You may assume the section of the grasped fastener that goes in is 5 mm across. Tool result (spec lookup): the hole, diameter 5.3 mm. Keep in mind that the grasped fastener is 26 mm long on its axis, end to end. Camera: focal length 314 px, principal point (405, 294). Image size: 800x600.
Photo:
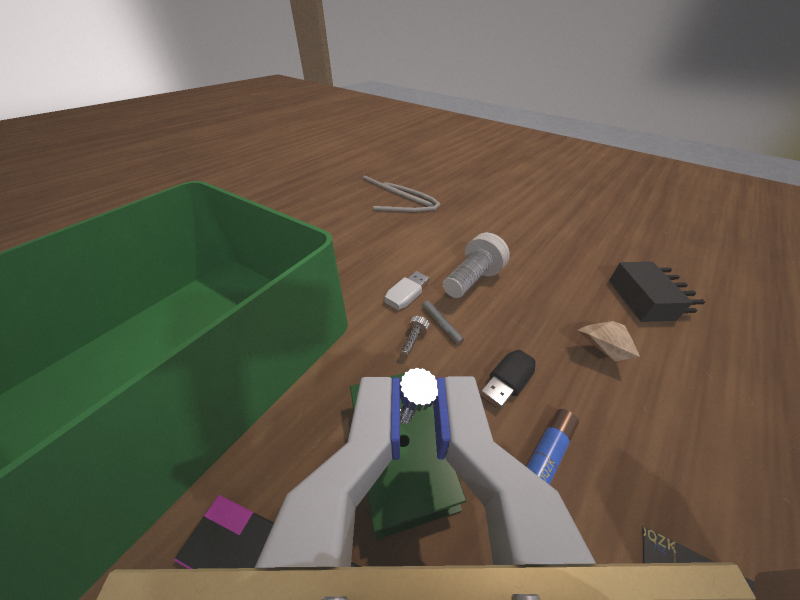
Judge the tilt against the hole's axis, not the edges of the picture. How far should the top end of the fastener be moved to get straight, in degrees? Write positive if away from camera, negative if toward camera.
+4°
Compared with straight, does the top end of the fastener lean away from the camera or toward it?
toward
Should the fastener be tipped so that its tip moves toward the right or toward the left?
Its tip should move toward the right.
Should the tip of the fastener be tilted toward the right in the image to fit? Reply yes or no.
yes
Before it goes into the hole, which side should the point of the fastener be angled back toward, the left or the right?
It should be angled back toward the right.
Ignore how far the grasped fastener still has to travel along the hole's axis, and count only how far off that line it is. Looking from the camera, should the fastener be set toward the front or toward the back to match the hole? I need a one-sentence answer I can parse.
It should be set toward the back.
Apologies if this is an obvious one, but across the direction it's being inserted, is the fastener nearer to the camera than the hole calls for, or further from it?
nearer
